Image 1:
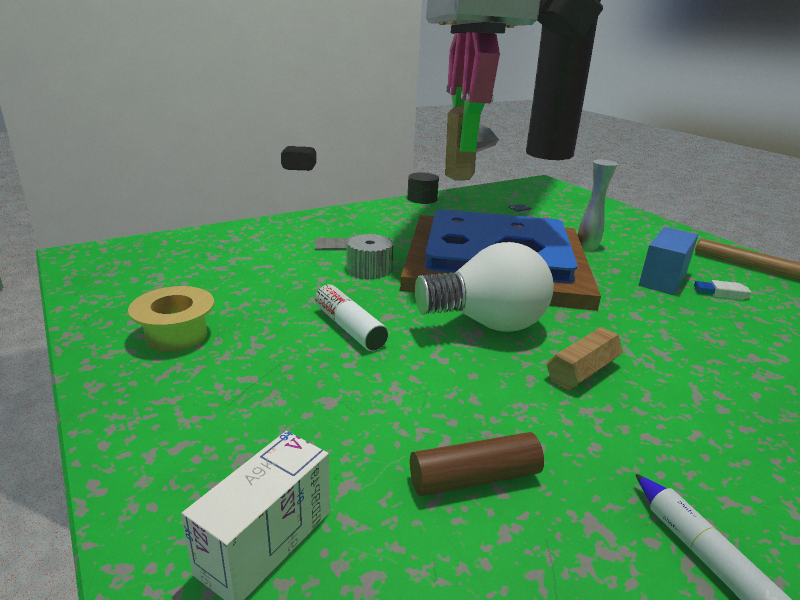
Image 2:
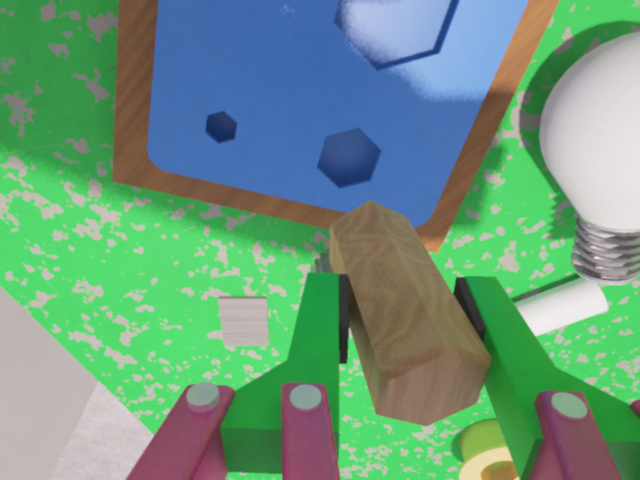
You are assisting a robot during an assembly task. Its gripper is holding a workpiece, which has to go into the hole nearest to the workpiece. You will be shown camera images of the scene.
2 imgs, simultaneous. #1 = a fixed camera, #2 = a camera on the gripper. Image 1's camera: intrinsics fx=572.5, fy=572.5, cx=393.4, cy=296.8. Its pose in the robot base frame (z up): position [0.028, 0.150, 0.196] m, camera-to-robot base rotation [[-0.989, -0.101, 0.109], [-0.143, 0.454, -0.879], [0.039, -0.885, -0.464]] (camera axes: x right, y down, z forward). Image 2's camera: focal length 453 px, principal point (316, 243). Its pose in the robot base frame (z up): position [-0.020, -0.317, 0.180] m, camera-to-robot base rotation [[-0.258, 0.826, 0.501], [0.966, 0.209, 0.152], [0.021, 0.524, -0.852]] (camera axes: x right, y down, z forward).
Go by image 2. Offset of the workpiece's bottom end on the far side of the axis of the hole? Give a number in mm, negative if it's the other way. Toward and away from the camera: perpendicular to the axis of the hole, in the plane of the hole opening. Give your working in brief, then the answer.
Image 2: tip at (366, 235), hole at (348, 159)
Image 1: tip at (459, 175), hole at (455, 238)
Let g be the gap along the axis, d the offset away from image 2's camera, and s the offset to the right in image 2
s ≈ 0.0 mm
In image 2 it looks 20.5 mm out along the axis: 0.37 g + 0.93 d = 20.5
In image 1 it looks 48.3 mm out along the axis: 0.93 g - 0.17 d - 0.32 s = 48.3
Solving: g = 52.2 mm, d = 1.3 mm
Answer: 1.3

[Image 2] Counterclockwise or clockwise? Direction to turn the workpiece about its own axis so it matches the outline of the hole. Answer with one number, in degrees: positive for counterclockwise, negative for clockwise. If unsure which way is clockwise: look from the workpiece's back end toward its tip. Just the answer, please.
-15

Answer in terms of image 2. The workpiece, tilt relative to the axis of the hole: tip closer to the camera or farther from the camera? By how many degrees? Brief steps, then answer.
Tip at (366, 235)
30 mm back along its center line: (400, 314)
If it were straight, that would be at (382, 308)
The difference has a component of 10.5 px farther from the camera
At about 3.62 px/mm, that's 10.5 / 3.62 = 2.9 mm
Its back end leans asin(2.9 / 30) = 6° that way, so its tip points closer to the camera
Answer: Closer, 6°

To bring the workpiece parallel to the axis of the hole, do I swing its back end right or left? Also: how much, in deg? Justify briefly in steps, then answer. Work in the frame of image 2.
Tip at (366, 235)
30 mm back along its center line: (400, 314)
If it were straight, that would be at (382, 308)
The difference has a component of 16.4 px right
At about 4.79 px/mm, that's 16.4 / 4.79 = 3.4 mm
Its back end leans asin(3.4 / 30) = 7° that way, so its tip points left
Answer: Left, 7°
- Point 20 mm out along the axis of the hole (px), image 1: (457, 215)
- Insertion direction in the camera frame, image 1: [-0.04, 0.89, 0.46]
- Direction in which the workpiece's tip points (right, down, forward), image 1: [0.01, 0.81, 0.58]
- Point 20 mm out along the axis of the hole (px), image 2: (354, 181)
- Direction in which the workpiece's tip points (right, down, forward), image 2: [-0.16, -0.57, 0.81]
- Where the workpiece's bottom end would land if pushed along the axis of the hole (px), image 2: (349, 162)
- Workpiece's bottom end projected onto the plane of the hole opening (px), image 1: (453, 239)

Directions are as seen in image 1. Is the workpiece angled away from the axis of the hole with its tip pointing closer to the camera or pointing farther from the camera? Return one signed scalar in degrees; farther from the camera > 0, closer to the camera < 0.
8

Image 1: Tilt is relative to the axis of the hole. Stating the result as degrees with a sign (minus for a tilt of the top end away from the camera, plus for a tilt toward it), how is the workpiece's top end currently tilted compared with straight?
+8°
